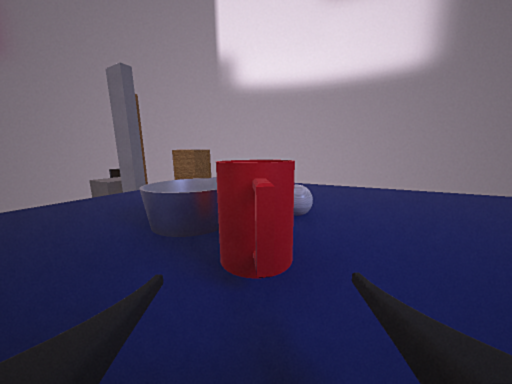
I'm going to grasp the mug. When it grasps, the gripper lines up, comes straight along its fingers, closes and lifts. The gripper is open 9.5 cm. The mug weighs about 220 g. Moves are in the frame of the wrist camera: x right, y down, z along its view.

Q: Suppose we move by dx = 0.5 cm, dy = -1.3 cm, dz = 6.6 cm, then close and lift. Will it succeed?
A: Yes.

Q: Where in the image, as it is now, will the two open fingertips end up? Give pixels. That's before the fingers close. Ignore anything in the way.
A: (205, 229) and (319, 228)

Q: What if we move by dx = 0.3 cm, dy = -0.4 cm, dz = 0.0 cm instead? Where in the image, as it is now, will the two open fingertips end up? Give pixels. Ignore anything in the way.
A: (169, 271) and (358, 270)

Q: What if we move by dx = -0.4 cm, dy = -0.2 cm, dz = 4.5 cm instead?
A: (186, 249) and (316, 248)

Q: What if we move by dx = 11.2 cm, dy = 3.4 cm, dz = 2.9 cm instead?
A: (356, 311) and (503, 310)

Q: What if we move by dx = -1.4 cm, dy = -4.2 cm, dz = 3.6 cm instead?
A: (167, 194) and (305, 193)

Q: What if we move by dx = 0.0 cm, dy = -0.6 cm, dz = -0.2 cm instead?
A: (161, 269) and (354, 267)

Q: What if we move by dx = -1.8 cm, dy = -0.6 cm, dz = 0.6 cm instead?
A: (135, 262) and (313, 260)

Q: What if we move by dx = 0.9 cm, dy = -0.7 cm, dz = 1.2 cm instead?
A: (188, 257) and (357, 255)
